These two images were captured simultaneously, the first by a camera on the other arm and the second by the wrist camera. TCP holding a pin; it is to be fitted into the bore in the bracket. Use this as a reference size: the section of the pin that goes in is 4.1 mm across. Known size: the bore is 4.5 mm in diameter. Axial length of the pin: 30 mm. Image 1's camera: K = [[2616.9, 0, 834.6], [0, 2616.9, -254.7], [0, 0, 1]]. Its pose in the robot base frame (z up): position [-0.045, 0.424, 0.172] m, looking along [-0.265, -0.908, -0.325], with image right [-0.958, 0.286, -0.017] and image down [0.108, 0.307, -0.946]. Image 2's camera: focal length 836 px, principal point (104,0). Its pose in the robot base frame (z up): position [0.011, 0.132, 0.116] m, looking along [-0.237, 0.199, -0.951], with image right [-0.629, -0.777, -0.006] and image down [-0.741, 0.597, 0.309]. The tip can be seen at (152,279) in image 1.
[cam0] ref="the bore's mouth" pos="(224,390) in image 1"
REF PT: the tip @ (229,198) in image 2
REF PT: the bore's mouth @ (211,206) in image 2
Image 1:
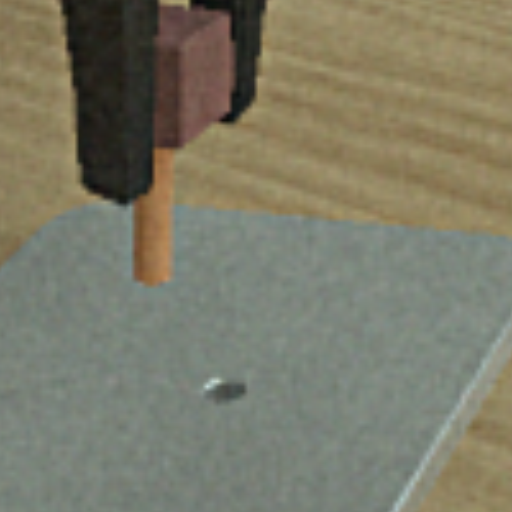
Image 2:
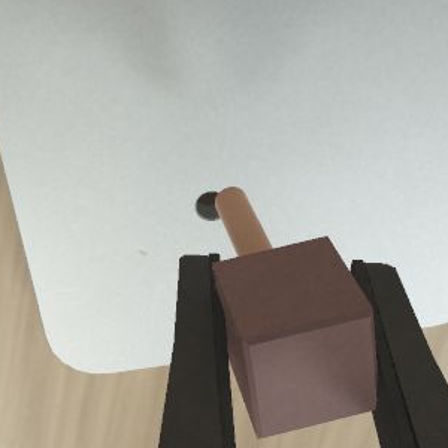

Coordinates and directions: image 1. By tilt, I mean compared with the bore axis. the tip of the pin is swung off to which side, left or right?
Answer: left
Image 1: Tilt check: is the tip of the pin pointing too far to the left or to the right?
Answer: left
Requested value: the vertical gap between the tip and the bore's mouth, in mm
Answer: 12.0
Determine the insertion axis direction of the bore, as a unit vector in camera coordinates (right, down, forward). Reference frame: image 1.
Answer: [0.02, 0.95, 0.32]
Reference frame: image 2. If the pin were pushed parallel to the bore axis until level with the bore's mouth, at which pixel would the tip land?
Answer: (218,153)
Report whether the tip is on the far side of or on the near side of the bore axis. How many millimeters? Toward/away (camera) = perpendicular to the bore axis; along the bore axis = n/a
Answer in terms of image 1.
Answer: 5.8 mm to the far side
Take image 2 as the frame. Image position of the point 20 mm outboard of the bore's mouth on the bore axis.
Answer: (230,295)
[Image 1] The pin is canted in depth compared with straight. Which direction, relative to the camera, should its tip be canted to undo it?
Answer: Away from the camera
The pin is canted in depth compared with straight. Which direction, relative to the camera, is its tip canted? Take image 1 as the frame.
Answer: Toward the camera
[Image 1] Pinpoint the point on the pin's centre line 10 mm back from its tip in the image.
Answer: (153,195)
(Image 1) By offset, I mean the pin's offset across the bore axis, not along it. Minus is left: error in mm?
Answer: -6.3 mm
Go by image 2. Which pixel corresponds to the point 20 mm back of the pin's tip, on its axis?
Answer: (280,304)
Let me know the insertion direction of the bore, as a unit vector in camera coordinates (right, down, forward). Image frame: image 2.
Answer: [0.01, -0.31, 0.95]
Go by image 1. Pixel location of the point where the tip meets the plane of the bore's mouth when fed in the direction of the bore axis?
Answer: (163,373)
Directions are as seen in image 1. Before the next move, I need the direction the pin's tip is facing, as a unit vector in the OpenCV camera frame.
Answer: [-0.06, 0.97, 0.22]
